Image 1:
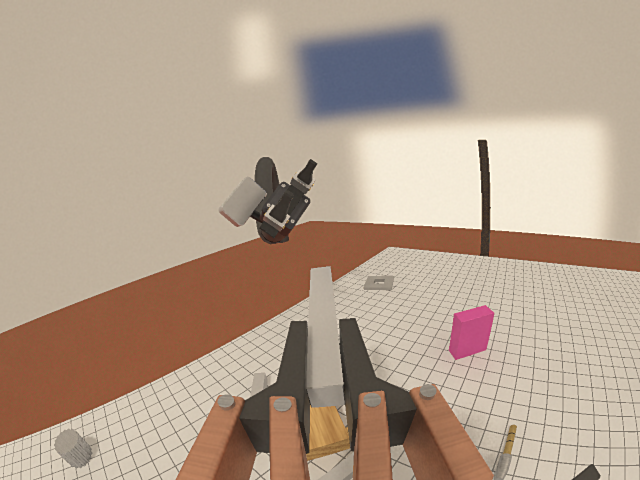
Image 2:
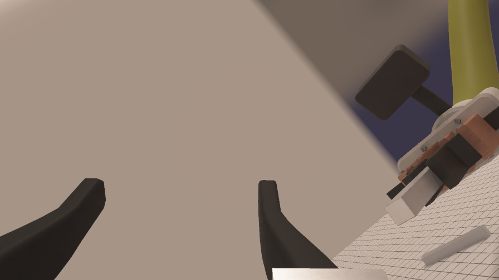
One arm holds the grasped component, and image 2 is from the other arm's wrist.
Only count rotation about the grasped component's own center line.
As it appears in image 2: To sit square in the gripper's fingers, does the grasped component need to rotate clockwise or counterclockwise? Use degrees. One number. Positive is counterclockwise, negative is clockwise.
5
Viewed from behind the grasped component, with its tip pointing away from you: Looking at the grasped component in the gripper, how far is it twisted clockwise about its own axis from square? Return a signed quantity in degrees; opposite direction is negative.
-5
